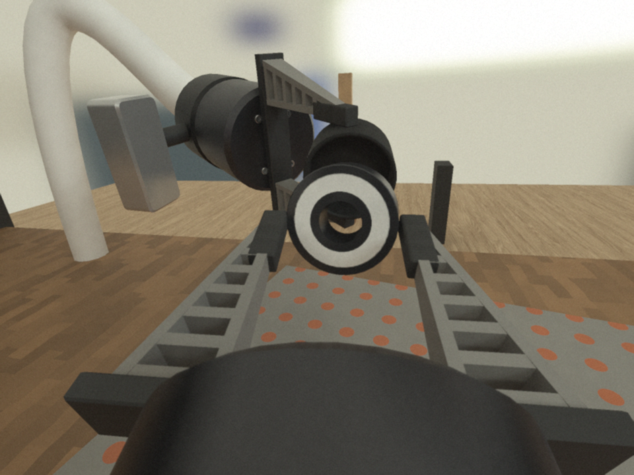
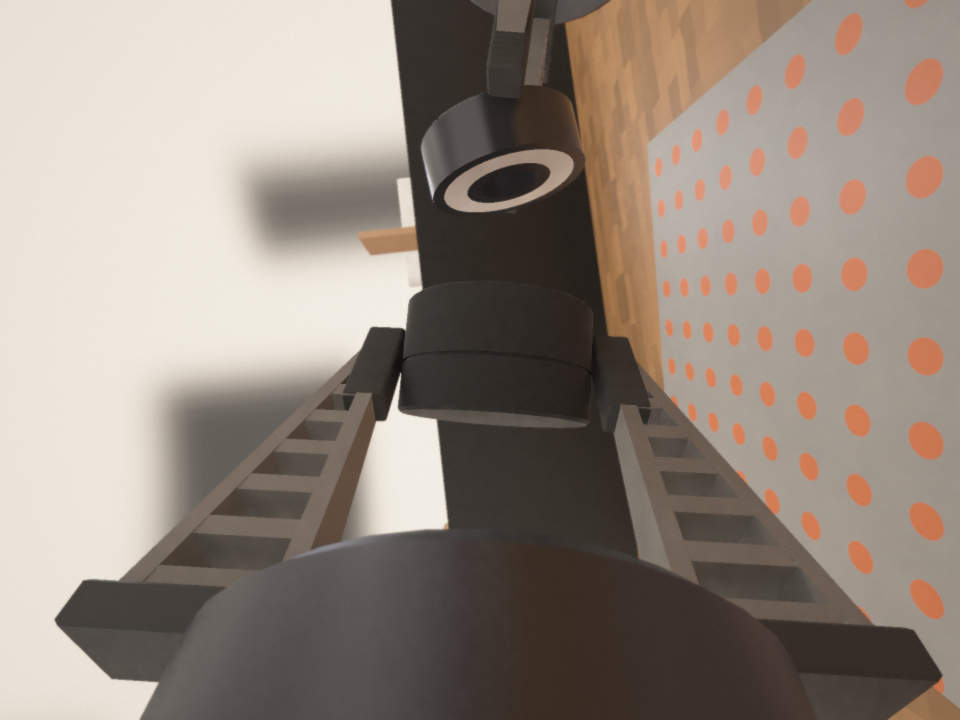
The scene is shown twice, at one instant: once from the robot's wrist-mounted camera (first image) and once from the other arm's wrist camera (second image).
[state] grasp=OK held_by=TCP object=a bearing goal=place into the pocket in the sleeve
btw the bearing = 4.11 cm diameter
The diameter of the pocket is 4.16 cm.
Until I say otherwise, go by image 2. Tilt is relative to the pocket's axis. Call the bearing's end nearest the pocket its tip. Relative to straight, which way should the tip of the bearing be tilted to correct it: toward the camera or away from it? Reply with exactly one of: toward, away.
toward
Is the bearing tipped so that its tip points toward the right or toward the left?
Its tip points toward the right.
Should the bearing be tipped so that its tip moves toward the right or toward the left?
Its tip should move toward the left.
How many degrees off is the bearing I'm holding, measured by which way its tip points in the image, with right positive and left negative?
17°
